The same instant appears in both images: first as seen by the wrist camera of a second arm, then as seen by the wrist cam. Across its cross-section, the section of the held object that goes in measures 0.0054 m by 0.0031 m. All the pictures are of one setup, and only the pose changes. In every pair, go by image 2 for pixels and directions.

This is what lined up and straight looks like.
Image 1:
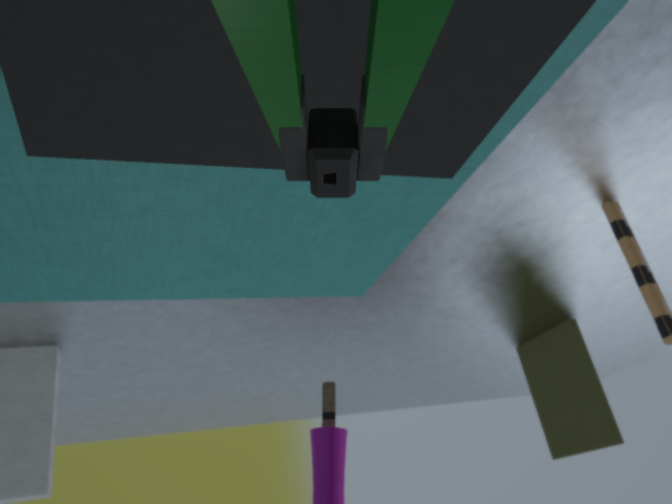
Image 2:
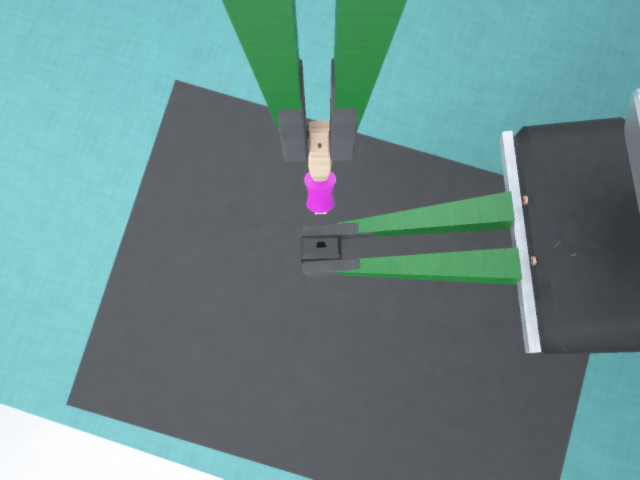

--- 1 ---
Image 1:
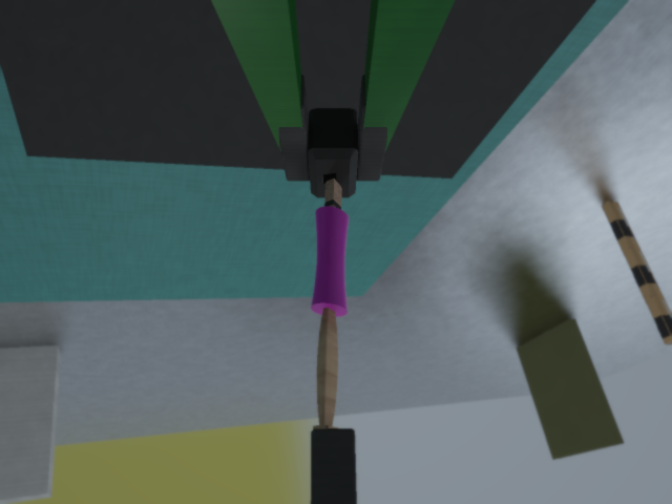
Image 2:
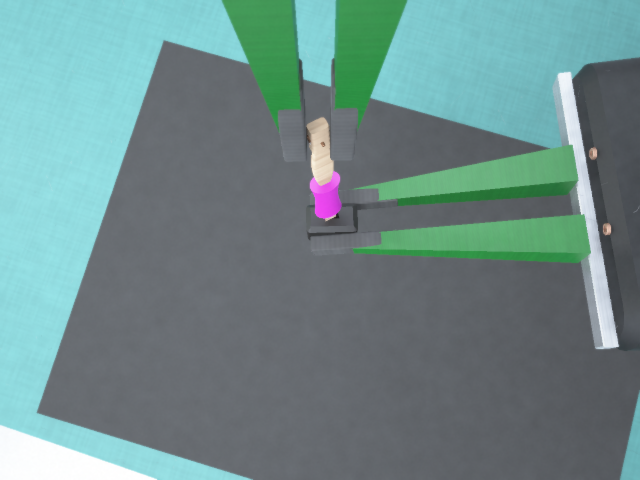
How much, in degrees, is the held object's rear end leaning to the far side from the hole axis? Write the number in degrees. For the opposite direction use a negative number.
+1
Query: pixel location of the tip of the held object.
[329, 216]
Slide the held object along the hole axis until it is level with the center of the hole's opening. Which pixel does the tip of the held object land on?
[329, 216]

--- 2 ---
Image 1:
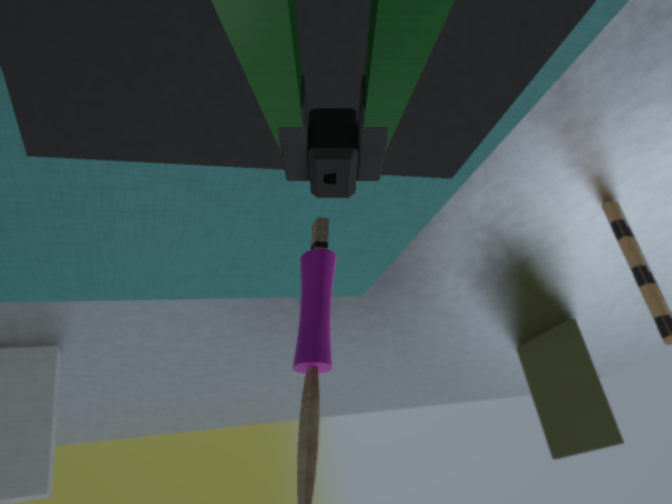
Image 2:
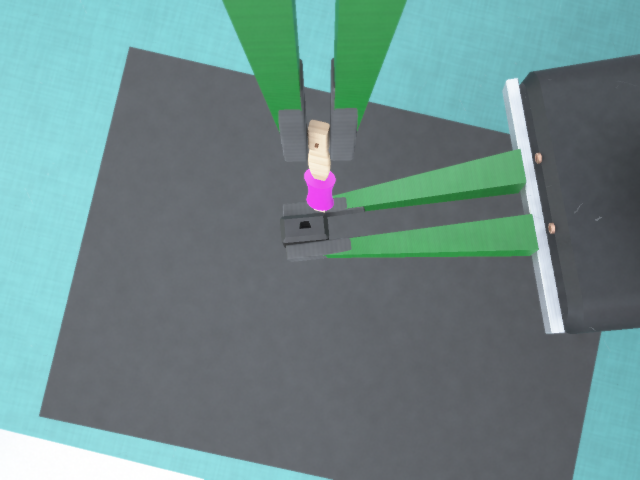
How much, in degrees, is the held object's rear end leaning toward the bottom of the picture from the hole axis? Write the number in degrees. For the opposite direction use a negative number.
-2
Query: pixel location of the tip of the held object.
[320, 208]
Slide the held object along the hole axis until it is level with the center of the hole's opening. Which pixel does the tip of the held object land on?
[320, 218]
